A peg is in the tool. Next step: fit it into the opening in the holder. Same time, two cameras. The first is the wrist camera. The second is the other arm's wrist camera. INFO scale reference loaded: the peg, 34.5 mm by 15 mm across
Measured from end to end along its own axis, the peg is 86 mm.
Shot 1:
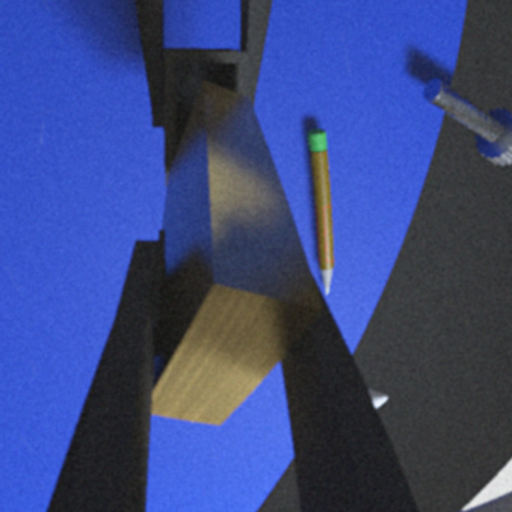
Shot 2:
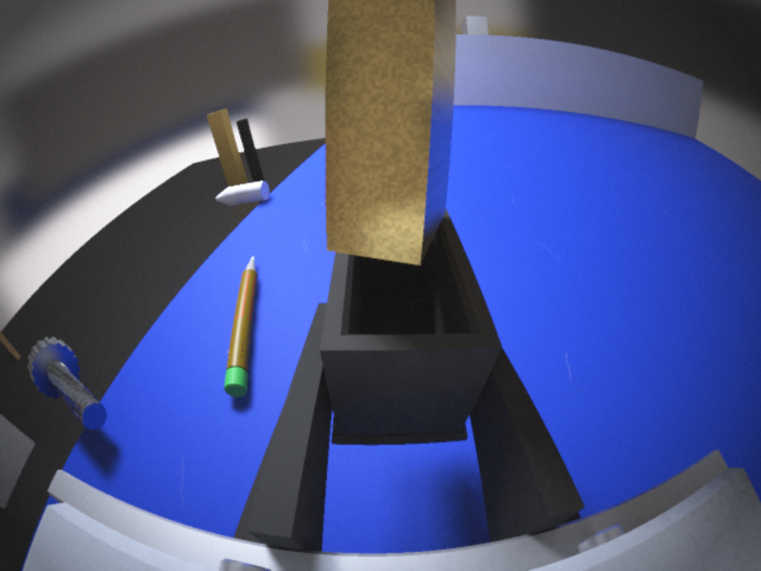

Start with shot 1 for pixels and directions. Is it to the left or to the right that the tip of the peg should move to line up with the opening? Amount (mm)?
0 mm
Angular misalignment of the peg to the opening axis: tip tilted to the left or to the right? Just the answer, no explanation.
Right
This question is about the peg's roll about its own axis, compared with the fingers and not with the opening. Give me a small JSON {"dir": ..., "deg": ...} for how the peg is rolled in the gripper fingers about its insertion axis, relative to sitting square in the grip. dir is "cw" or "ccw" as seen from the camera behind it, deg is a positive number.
{"dir": "cw", "deg": 19}
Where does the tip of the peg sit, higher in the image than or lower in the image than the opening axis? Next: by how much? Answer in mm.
5 mm lower
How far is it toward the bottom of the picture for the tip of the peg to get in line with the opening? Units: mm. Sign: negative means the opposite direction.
-5
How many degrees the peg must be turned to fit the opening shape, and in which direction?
19° counterclockwise
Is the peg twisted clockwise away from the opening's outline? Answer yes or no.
Yes
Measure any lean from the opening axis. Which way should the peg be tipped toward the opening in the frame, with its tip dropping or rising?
dropping
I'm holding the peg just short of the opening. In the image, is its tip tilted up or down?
Up
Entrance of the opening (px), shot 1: (205, 120)
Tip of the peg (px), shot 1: (207, 137)
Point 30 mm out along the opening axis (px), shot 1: (211, 139)
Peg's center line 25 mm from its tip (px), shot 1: (209, 174)
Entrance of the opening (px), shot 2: (402, 256)
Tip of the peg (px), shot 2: (399, 226)
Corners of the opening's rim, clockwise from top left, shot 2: (357, 213), (434, 213), (472, 328), (347, 330)
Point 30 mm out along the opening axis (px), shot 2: (408, 97)
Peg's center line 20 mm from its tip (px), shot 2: (404, 125)
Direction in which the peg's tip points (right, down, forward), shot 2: [-0.03, 0.89, 0.45]
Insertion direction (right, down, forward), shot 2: [0.01, 0.79, 0.62]
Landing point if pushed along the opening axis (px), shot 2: (398, 244)
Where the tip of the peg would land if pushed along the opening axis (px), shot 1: (206, 134)
